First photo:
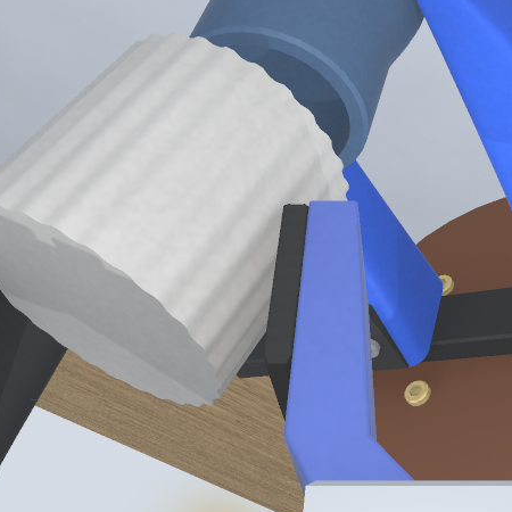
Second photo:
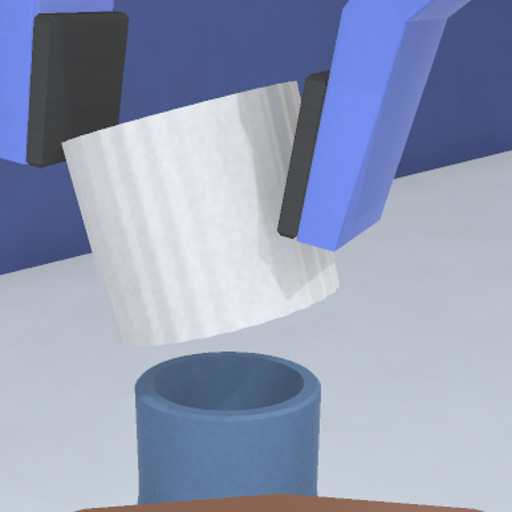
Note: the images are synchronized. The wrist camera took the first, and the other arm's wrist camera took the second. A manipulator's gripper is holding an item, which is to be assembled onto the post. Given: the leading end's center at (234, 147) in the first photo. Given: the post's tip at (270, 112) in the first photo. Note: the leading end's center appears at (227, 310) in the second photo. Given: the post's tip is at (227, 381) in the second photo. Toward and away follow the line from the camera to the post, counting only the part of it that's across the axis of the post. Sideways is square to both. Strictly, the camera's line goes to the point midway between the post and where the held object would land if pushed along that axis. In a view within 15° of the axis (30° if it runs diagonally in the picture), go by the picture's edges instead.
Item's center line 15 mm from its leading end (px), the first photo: (144, 250)
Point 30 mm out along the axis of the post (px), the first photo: (173, 341)
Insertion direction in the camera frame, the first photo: [0.17, -0.80, 0.58]
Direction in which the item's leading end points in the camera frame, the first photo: [0.43, -0.73, 0.54]
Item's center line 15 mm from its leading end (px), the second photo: (195, 183)
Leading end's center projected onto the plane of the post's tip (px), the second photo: (227, 373)
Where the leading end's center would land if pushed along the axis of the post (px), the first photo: (257, 95)
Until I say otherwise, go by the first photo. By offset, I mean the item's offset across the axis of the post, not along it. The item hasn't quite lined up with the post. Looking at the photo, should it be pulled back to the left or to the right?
It should be pulled back to the right.
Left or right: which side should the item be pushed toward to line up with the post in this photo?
right
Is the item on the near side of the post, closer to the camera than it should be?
Yes
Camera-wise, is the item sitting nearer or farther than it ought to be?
nearer
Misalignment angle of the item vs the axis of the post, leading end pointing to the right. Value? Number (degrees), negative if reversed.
13.8
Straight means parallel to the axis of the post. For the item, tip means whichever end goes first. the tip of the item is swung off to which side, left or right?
right
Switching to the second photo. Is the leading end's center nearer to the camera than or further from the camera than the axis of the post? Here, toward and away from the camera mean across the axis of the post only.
Further
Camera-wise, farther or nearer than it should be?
Farther
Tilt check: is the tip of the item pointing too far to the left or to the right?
right
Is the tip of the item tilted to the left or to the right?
The tip is tilted to the right.
